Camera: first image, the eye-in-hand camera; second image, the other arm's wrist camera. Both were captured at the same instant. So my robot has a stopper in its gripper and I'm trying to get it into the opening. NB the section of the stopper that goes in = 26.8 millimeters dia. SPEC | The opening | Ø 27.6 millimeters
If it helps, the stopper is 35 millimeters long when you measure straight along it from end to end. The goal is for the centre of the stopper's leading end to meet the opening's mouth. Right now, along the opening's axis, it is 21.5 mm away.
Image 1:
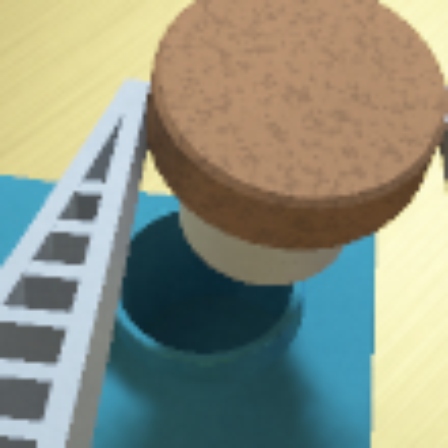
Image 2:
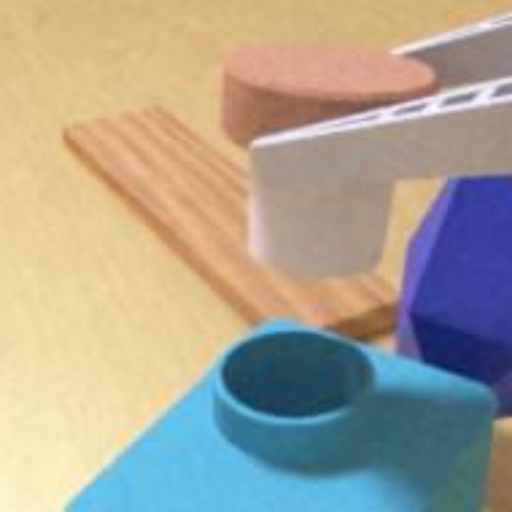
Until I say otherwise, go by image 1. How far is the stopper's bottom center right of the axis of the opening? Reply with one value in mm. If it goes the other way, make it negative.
9.5
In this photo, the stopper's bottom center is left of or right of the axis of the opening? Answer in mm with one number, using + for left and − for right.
-9.5
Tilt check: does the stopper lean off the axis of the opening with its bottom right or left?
left
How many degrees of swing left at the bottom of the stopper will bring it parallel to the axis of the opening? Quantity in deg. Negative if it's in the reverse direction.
-8
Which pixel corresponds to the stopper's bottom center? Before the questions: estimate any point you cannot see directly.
(264, 213)
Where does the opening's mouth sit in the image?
(204, 278)
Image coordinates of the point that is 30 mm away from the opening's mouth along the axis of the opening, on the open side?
(195, 186)
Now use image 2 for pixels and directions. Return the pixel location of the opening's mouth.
(294, 372)
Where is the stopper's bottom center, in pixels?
(316, 250)
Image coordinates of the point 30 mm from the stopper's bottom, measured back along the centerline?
(329, 93)
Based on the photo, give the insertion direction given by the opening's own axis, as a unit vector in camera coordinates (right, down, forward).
[-0.02, 0.86, 0.51]
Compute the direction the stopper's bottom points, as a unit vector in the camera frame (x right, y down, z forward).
[-0.08, 0.92, 0.39]
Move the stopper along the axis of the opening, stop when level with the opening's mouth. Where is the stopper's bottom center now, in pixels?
(313, 345)
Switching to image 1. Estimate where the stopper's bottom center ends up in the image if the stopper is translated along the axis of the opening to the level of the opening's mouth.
(266, 277)
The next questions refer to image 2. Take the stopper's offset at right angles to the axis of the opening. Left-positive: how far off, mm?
-3.6 mm
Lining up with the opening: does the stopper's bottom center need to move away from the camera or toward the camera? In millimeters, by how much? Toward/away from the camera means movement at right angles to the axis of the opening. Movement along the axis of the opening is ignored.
toward, 8.9 mm
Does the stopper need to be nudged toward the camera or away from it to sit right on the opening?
Toward it
